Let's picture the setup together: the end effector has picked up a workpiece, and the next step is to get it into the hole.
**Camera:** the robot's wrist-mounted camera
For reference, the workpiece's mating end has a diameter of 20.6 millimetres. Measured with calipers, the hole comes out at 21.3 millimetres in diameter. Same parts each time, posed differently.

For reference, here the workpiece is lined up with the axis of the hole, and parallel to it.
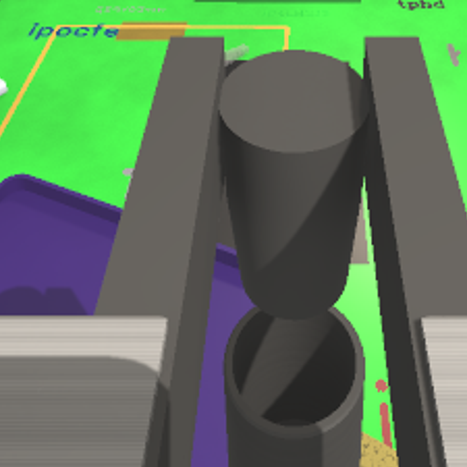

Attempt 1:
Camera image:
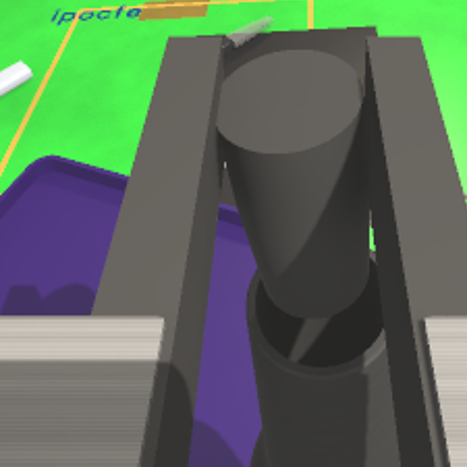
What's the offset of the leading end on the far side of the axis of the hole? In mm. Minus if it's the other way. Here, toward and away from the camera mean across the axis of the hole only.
3
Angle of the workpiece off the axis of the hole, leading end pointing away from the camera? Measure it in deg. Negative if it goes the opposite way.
-1
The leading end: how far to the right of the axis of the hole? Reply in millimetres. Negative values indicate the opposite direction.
-1
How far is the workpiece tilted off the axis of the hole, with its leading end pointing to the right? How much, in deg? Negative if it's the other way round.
3

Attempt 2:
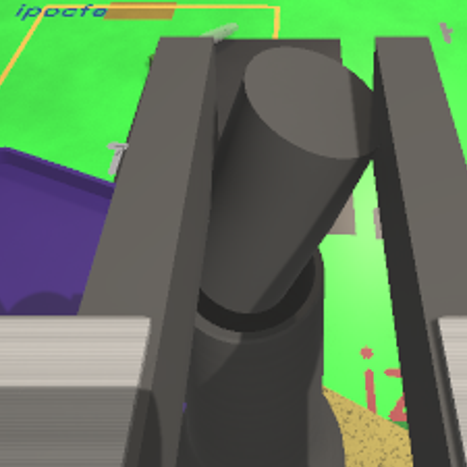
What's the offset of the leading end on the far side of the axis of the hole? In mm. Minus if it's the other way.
-1
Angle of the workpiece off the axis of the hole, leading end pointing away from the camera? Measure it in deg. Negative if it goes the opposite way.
3
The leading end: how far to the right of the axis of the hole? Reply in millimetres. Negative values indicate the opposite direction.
-2
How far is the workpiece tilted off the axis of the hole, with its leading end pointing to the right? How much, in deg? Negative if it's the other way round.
-21

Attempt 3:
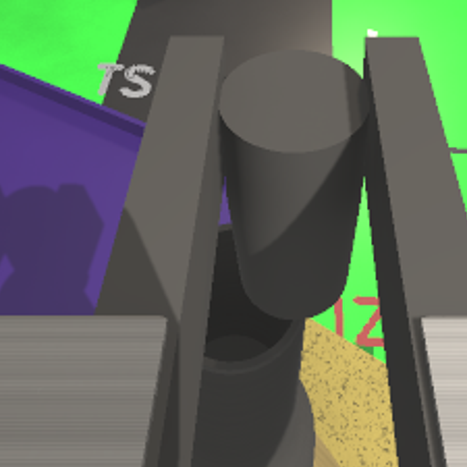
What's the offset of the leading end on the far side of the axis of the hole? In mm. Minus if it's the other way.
1
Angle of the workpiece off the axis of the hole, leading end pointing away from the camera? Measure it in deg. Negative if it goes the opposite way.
-8
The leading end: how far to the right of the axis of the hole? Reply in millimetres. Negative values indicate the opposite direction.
10
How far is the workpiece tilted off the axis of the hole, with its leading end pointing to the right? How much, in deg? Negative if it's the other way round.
3

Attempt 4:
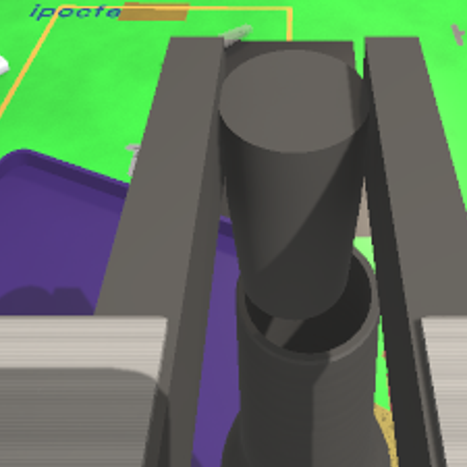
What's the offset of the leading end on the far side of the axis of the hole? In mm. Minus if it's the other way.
-2
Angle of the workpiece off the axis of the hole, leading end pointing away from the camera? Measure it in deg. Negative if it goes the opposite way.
0
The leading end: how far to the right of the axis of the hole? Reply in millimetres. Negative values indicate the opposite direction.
-2
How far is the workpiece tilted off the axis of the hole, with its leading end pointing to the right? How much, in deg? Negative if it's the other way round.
0

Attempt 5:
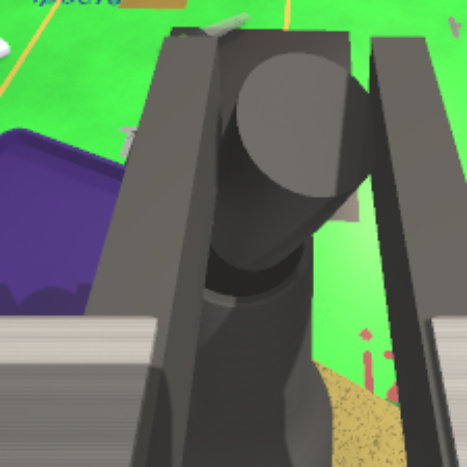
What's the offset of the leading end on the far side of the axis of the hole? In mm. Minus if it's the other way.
1
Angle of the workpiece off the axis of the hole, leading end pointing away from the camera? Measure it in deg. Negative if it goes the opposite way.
21
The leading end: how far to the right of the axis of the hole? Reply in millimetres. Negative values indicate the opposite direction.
1
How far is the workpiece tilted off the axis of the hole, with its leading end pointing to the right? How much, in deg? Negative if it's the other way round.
-15

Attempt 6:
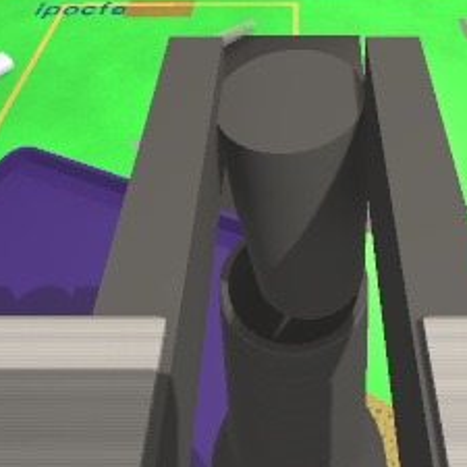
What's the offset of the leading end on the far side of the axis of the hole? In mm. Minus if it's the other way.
0
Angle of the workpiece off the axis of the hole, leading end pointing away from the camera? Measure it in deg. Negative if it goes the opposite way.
0
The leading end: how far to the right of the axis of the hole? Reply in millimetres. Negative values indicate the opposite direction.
3
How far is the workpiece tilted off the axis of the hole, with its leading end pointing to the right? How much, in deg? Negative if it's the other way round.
4

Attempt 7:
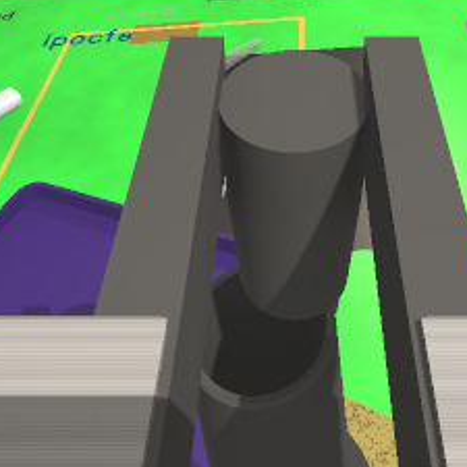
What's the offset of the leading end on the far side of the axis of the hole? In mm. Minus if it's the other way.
3
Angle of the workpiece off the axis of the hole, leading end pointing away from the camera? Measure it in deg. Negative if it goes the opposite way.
1
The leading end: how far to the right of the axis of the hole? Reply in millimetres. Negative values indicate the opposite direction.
7
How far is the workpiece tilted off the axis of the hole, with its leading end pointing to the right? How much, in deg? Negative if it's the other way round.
-5
